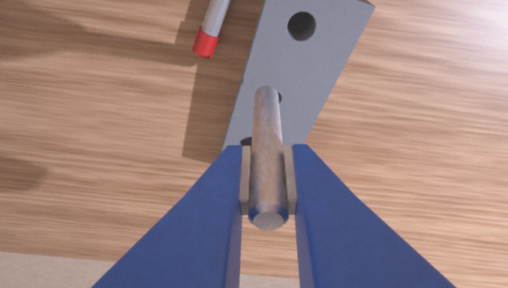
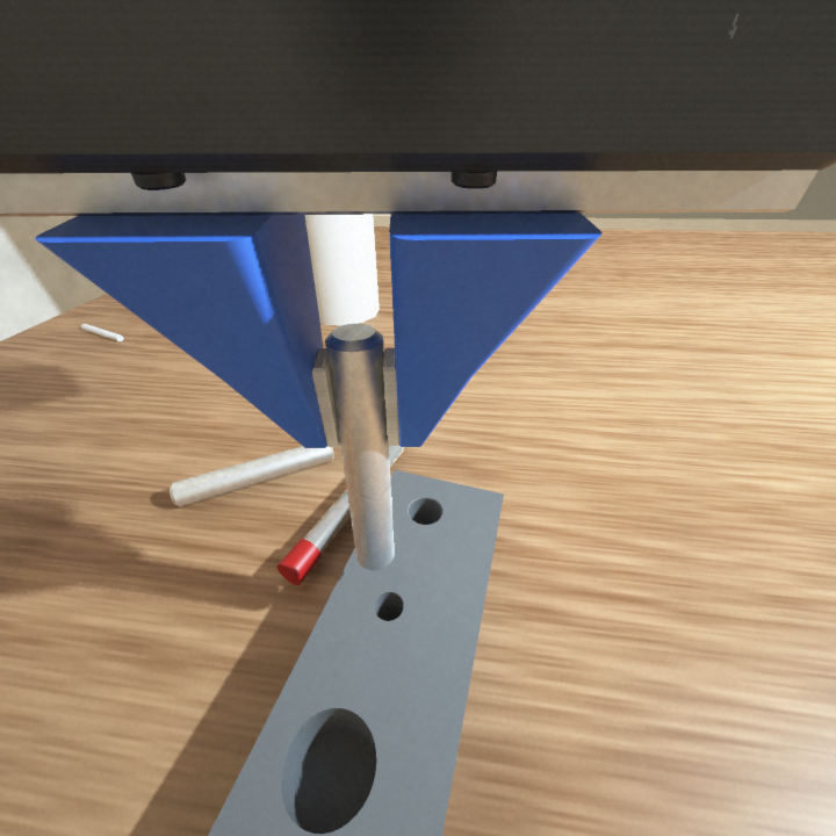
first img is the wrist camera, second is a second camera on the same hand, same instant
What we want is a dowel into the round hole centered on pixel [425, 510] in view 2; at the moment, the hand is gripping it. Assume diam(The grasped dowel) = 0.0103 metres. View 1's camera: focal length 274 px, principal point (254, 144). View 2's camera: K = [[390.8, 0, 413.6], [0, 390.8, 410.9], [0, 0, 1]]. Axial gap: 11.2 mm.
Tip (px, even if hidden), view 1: (266, 94)
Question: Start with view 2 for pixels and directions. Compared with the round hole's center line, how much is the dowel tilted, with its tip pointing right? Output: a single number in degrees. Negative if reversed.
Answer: -0.7
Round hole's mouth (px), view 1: (301, 26)
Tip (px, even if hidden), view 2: (375, 556)
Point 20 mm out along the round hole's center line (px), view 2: (425, 468)
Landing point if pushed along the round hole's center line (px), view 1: (266, 83)
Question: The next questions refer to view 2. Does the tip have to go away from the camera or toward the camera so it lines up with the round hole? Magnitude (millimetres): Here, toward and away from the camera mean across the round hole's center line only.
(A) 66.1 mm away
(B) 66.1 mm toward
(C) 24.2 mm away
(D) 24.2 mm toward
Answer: C
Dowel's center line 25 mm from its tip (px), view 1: (266, 127)
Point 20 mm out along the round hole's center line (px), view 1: (306, 43)
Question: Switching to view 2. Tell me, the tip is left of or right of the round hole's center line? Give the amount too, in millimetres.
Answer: Left, 15.8 mm
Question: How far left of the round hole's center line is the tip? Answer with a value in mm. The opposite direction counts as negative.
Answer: 15.8
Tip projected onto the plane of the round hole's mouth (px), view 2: (378, 579)
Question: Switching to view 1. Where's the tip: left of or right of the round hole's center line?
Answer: Left
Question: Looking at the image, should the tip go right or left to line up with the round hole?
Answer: Right
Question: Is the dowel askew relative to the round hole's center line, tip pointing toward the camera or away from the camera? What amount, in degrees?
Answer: Away, 0.5 deg
